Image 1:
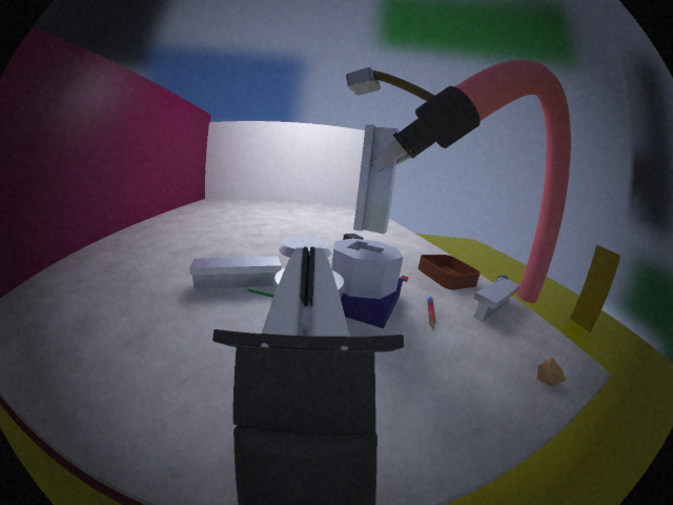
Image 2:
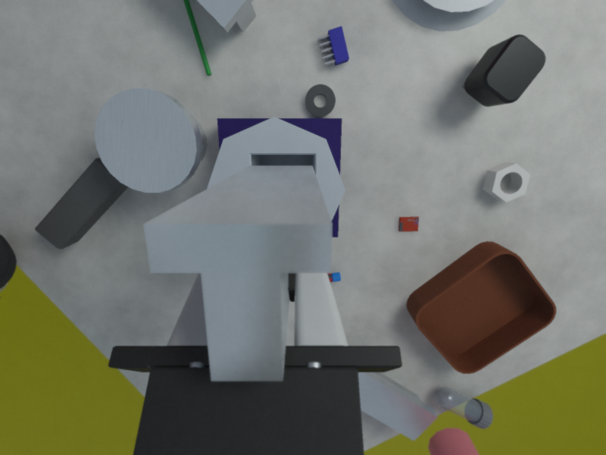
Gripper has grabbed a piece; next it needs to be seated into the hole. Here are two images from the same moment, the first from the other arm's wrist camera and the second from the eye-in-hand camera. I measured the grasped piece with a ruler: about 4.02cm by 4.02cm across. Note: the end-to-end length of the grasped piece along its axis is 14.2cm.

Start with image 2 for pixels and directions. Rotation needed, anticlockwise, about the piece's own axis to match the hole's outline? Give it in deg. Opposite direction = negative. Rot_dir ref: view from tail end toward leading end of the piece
0.0

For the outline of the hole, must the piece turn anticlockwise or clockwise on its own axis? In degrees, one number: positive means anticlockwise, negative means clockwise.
0.0

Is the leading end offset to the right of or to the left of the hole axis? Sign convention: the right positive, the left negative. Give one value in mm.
0.4

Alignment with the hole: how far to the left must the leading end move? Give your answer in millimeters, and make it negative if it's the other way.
0.4

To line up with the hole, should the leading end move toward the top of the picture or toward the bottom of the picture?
Up

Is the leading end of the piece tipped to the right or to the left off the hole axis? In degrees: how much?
Left, 0.1°
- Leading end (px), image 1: [371, 230]
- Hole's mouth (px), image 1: [367, 247]
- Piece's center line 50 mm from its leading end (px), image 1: [376, 194]
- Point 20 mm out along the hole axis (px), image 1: [369, 233]
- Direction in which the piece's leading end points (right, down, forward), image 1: [-0.10, 0.94, 0.31]
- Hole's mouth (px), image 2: [283, 186]
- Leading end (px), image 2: [281, 196]
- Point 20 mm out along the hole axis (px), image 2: [281, 191]
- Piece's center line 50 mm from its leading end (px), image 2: [275, 214]
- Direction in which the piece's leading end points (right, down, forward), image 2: [0.00, -0.27, 0.96]
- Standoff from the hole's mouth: 25.8 mm
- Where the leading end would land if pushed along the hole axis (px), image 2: [283, 190]
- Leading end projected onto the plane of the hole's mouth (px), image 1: [369, 247]

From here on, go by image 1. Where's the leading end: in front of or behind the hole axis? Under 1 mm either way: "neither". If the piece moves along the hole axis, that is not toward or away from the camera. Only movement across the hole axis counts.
neither

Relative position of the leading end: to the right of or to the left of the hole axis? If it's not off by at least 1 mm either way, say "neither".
Right
